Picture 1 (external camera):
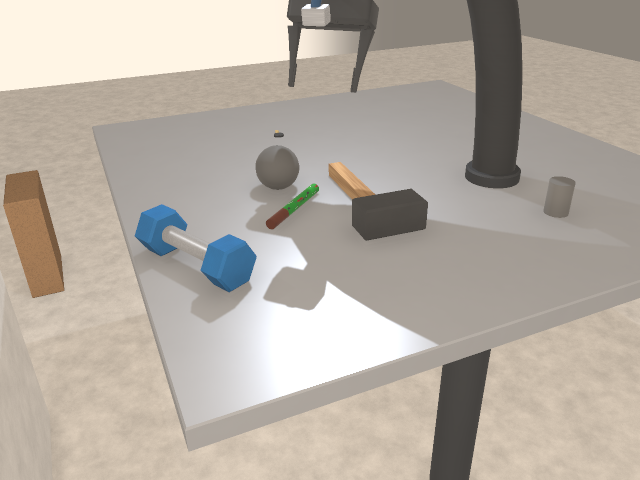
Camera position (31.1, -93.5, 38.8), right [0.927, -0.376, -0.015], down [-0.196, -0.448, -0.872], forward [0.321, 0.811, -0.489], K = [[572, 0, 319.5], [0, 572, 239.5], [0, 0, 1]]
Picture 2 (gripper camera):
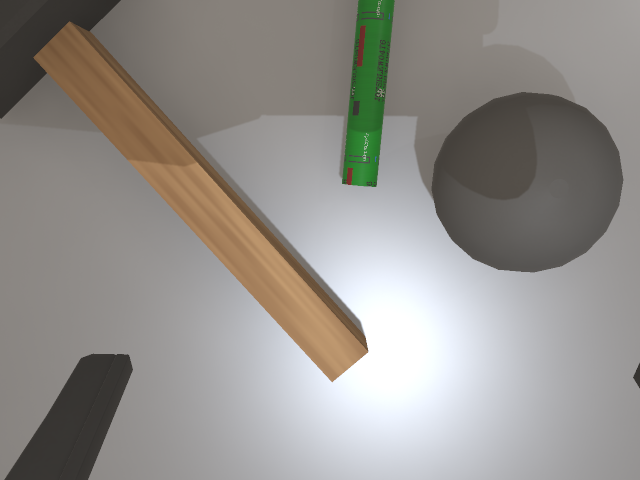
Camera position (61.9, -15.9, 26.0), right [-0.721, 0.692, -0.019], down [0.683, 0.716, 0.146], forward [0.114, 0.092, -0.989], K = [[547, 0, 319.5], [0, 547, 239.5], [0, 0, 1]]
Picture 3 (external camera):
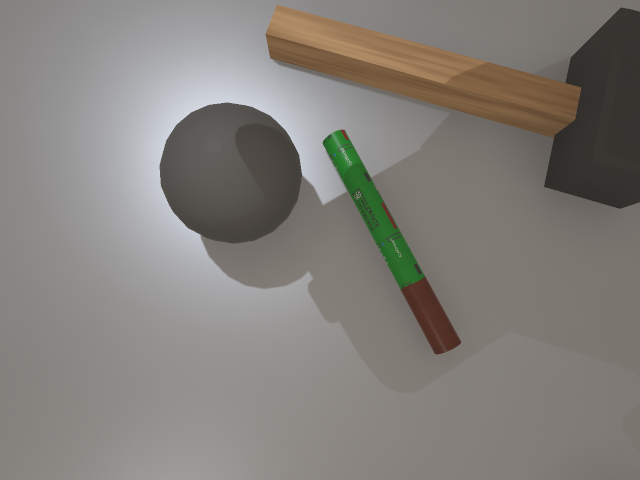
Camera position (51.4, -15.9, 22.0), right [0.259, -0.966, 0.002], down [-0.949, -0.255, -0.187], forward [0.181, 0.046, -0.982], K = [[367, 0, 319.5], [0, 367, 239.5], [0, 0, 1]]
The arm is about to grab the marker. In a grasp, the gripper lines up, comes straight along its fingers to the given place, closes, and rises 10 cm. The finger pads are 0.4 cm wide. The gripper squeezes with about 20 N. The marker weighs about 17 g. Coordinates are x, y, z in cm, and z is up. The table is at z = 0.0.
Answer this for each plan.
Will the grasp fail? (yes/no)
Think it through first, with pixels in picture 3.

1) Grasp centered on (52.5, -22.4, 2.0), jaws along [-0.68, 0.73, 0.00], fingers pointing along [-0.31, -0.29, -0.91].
Open fingertips: (365, 364) and (516, 279)
Their height above the table: 2.0 cm
Way in: clear.
Between the pads: nothing. They close 0.3 cm short of it.
Answer: yes
